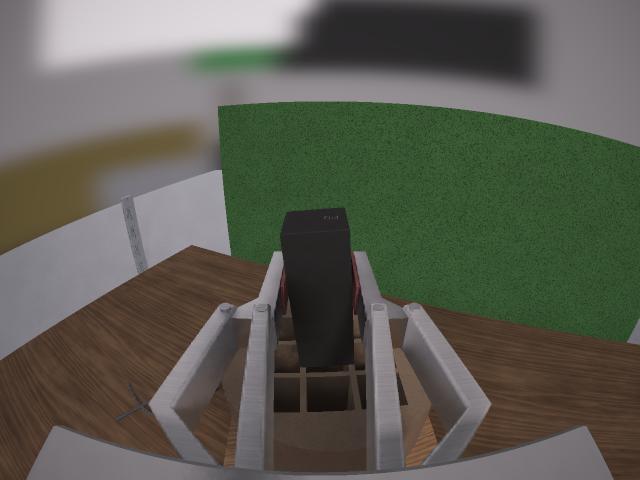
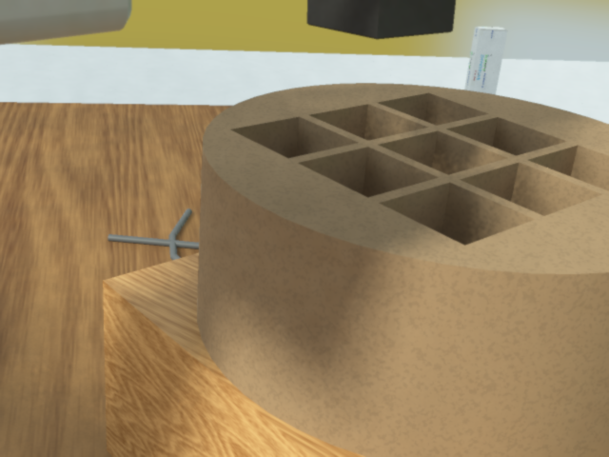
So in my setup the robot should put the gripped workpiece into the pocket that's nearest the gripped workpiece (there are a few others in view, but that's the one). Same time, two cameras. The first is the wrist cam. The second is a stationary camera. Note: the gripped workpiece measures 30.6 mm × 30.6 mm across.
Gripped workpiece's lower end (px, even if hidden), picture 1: [326, 348]
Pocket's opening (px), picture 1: [329, 393]
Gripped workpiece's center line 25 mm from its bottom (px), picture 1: [323, 316]
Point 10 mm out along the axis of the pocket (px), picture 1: [329, 384]
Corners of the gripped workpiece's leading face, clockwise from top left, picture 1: [303, 334], [349, 331], [353, 364], [301, 367]
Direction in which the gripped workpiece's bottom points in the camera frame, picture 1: [0.08, 0.91, 0.41]
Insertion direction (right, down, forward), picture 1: [0.00, 0.91, 0.41]
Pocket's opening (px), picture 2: [368, 170]
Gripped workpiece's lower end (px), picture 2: [379, 28]
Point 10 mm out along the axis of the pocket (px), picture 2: [371, 140]
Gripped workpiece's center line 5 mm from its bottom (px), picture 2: [380, 11]
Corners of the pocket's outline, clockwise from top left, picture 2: [297, 162], [368, 146], [439, 177], [367, 197]
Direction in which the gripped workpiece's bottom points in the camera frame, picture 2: [-0.04, 0.93, 0.37]
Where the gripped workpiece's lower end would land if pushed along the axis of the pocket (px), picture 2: [362, 167]
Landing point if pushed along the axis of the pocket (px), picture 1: [326, 393]

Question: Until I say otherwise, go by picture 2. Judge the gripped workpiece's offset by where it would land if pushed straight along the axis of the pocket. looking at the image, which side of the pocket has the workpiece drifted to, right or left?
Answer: left

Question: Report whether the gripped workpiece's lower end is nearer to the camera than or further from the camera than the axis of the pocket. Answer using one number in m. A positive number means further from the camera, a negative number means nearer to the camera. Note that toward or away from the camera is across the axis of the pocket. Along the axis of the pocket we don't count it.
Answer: 0.0014

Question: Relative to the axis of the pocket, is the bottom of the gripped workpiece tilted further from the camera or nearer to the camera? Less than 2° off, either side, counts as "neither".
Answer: Nearer

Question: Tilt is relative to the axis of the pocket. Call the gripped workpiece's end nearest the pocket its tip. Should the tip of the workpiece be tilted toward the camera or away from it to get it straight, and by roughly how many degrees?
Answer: Away from the camera, 3°

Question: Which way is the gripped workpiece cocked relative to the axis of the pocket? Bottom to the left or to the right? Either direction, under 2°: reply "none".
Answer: Right

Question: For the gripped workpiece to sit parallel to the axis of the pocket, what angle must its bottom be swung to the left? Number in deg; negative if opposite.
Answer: 3

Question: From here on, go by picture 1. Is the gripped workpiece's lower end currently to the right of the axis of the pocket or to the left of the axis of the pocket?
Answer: Left
